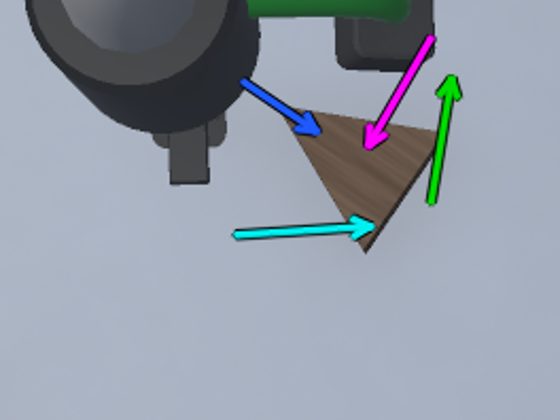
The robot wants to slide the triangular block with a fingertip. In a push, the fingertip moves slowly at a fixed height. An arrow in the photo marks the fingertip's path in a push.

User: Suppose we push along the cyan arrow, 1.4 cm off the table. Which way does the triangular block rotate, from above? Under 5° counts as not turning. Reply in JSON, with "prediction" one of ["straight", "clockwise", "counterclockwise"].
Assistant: {"prediction": "counterclockwise"}
